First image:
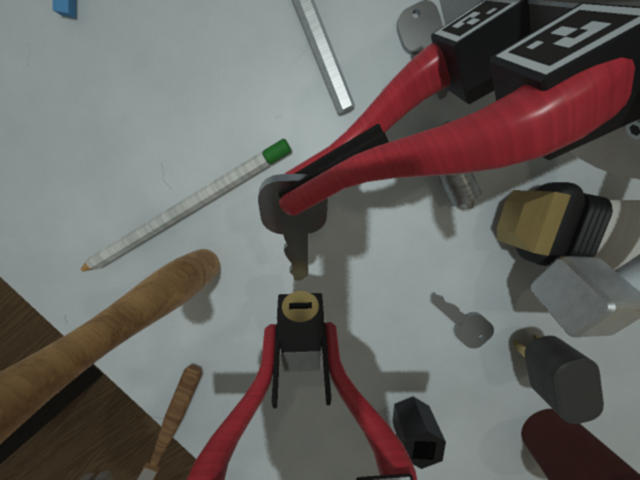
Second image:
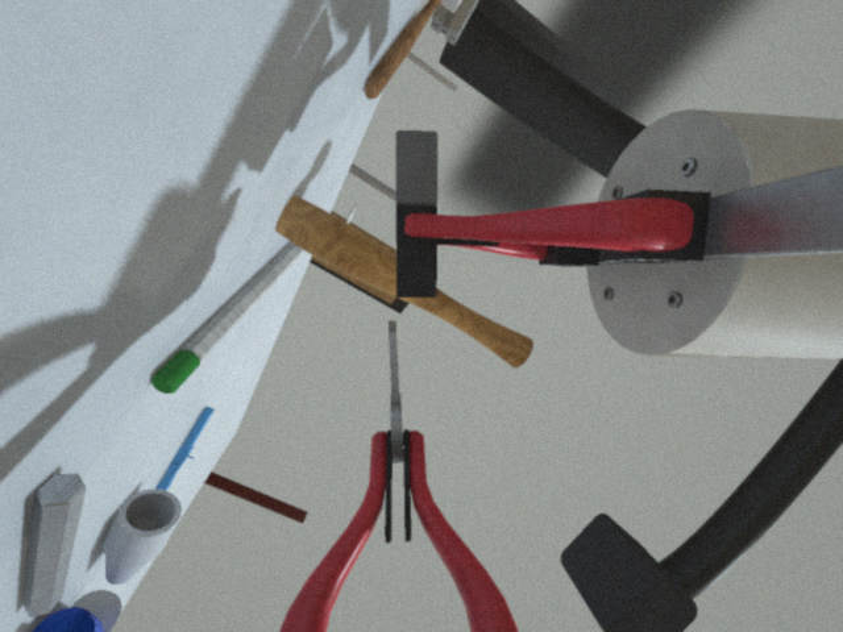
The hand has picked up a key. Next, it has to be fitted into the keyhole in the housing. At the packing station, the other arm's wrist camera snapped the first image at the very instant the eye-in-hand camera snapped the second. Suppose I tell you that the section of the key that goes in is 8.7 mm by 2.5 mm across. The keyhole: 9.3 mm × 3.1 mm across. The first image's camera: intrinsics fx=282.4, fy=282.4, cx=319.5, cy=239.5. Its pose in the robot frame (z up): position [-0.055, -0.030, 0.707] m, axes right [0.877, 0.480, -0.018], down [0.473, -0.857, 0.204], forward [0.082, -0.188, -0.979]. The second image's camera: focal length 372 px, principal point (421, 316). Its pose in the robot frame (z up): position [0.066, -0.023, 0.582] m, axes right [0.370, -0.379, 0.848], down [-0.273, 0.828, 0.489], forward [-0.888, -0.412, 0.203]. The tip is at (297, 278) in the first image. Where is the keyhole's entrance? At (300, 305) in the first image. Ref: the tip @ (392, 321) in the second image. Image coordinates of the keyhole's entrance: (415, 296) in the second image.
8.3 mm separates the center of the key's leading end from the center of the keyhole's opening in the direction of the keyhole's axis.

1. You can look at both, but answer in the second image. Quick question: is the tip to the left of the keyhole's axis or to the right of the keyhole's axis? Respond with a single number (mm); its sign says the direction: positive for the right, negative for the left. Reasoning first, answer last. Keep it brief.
Tip at (392, 321), keyhole at (415, 296)
Gap along the axis ≈ 8.3 mm
Pushed straight in, it lands at (392, 295)
Its miss has a component of 23.2 px to the left
Scale that way ≈ 3.08 px/mm
Offset = 23.2 / 3.08 = 7.5 mm
Answer: -7.5
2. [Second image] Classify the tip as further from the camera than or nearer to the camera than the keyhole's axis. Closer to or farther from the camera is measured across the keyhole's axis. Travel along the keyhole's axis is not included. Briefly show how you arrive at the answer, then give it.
The second image: tip at (392, 321), keyhole at (415, 296)
The first image: tip at (297, 278), keyhole at (300, 305)
Let g be the gap along the axis, d the offset away from the second image's camera, and s the offset to the right in the second image
s ≈ -7.5 mm
In the second image it looks 8.2 mm out along the axis: 1.0 g - 0.06 d = 8.2
In the first image it looks -1.0 mm across the axis (right is positive): -1.0 d + 0.02 s = -1.0
Solving: g = 8.3 mm, d = 0.8 mm
Answer: Further
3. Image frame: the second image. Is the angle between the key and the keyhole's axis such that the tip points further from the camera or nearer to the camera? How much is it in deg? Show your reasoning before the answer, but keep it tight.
Tip at (392, 321)
30 mm back along its center line: (396, 408)
If it were straight, that would be at (392, 409)
The difference has a component of 0.6 px further from the camera
At about 1.07 px/mm, that's 0.6 / 1.07 = 0.6 mm
Its rear end leans asin(0.6 / 30) = 1° that way, so its tip points nearer to the camera
Answer: Nearer, 1°
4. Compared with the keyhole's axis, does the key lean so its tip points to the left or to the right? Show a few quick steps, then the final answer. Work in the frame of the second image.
Tip at (392, 321)
30 mm back along its center line: (396, 408)
If it were straight, that would be at (392, 409)
The difference has a component of 3.6 px to the right
At about 2.97 px/mm, that's 3.6 / 2.97 = 1.2 mm
Its rear end leans asin(1.2 / 30) = 2° that way, so its tip points to the left
Answer: Left
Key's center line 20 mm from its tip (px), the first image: (295, 243)
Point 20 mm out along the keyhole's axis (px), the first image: (299, 272)
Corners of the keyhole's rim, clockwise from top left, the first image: (288, 302), (311, 302), (312, 308), (288, 309)
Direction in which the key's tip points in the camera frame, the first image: [-0.02, 0.71, 0.70]
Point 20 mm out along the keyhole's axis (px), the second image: (415, 356)
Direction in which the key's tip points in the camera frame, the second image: [-0.04, -0.99, -0.13]
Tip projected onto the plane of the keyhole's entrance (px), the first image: (297, 290)
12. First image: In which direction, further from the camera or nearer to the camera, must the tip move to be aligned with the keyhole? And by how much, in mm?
Nearer, 7.5 mm
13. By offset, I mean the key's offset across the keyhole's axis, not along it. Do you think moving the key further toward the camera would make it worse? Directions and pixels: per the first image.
No
